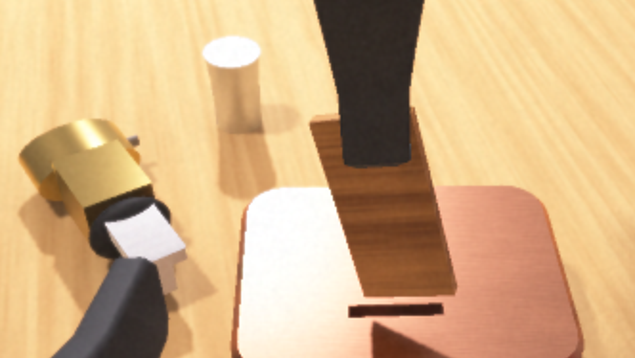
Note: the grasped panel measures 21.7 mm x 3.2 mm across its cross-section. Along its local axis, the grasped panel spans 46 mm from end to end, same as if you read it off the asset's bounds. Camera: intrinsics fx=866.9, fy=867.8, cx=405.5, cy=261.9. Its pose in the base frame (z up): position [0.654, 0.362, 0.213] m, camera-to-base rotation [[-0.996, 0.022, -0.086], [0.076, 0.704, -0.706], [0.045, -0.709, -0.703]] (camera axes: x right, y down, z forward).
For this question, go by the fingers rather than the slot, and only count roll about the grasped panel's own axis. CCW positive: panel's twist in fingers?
-16°

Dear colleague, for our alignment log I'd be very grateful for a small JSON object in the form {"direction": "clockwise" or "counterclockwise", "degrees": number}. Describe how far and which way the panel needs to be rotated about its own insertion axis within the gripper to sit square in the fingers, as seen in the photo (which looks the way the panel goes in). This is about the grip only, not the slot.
{"direction": "counterclockwise", "degrees": 16}

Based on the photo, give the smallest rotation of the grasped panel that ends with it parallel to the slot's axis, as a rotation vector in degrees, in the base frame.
[-10, -15, 0]

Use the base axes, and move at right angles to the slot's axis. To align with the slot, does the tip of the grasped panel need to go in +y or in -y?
-y

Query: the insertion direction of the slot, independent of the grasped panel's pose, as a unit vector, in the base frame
[0.00, 0.00, -1.00]

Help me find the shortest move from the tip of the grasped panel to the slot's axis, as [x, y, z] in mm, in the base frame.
[3.0, -1.4, 0.0]

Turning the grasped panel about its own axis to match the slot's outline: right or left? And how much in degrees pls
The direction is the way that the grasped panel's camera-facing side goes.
right, 17 degrees

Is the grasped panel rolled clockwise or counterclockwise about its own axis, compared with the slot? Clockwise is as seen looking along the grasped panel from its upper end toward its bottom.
clockwise

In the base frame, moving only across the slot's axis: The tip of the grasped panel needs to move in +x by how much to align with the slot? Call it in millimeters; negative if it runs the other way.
3.0

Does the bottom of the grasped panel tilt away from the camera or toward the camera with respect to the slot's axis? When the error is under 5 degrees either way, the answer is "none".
toward

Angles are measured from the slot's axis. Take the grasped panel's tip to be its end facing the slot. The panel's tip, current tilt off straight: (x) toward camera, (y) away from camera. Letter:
x

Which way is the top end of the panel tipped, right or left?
It's tipped left.

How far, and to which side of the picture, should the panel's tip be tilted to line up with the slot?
16° to the left

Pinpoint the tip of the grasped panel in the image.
(410, 292)

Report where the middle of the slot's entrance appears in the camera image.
(396, 310)

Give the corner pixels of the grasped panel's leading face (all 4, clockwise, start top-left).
(368, 289), (457, 287), (455, 296), (364, 298)

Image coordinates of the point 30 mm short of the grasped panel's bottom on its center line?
(379, 182)

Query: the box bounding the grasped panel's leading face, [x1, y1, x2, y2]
[364, 287, 457, 298]

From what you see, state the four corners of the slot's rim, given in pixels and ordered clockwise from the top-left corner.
(348, 305), (441, 303), (443, 314), (349, 317)

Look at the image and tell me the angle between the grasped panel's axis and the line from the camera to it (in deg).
53 degrees

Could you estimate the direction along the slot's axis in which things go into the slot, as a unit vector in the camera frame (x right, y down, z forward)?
[-0.04, 0.71, 0.70]

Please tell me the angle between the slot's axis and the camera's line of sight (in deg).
42 degrees

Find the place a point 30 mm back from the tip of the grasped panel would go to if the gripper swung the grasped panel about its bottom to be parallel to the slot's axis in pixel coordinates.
(417, 192)

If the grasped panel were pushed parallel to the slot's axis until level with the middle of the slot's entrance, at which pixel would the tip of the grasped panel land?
(409, 314)

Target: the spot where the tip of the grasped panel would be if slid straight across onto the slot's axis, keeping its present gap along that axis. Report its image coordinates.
(397, 288)
